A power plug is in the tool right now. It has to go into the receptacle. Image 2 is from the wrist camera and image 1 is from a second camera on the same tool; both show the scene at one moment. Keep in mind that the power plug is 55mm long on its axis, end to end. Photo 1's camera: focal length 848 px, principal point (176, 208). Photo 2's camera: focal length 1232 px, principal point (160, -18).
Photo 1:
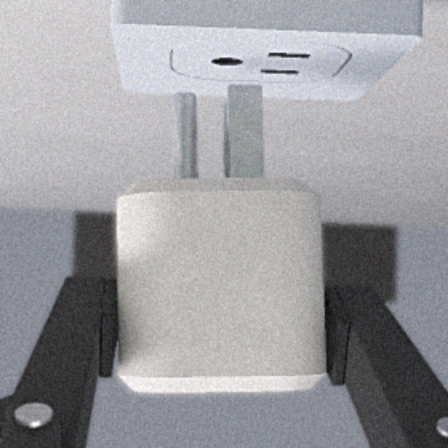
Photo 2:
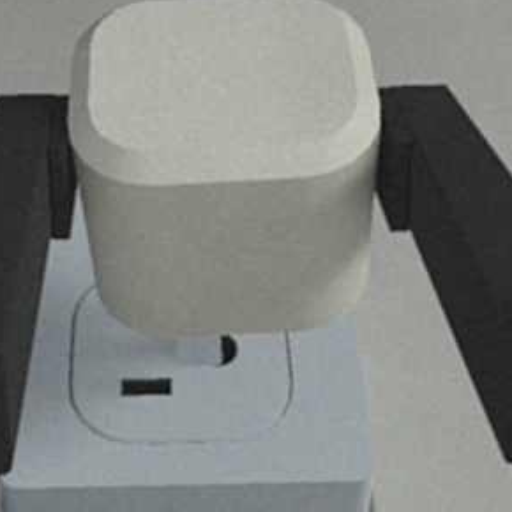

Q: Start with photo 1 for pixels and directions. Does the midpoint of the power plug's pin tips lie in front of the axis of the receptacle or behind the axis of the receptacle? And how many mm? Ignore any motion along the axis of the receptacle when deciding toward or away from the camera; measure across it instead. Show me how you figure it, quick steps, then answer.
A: Photo 1: tip at (214, 94), receptacle at (257, 62)
Photo 2: tip at (232, 323), receptacle at (179, 349)
Let g be the gap along the axis, d the offset away from photo 1's camera, and s the offset to the right in photo 1
s ≈ -8.0 mm
In photo 1 it looks 6.0 mm out along the axis: 0.97 g + 0.25 d + 0.01 s = 6.0
In photo 2 it looks 3.8 mm out along the axis: 0.57 g + 0.82 d - 0.07 s = 3.8
Solving: g = 6.4 mm, d = -0.5 mm
Answer: In front, 0.5 mm
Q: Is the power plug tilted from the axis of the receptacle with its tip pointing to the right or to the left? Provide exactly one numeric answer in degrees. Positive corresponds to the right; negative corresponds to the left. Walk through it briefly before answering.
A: Tip at (214, 94)
50 mm back along its center line: (219, 357)
If it were straight, that would be at (206, 356)
The difference has a component of 13.6 px to the right
At about 5.38 px/mm, that's 13.6 / 5.38 = 2.5 mm
Its rear end leans asin(2.5 / 50) = 3° that way, so its tip points to the left
Answer: -3
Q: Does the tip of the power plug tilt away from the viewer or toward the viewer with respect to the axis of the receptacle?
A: Away
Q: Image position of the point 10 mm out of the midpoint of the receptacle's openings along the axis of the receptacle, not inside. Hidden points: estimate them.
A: (256, 114)
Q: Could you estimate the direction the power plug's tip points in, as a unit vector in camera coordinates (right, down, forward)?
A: [-0.01, -0.99, 0.14]
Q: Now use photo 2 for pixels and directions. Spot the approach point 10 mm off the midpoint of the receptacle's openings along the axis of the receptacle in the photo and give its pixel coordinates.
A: (178, 310)
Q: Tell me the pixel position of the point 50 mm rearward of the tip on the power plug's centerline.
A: (221, 96)
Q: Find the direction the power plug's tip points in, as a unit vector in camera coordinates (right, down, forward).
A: [0.07, 0.74, 0.67]
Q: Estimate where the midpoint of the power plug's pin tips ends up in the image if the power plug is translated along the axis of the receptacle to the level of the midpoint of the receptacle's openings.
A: (232, 348)
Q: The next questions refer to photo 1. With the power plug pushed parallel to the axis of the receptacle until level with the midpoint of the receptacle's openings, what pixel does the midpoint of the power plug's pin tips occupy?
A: (215, 61)
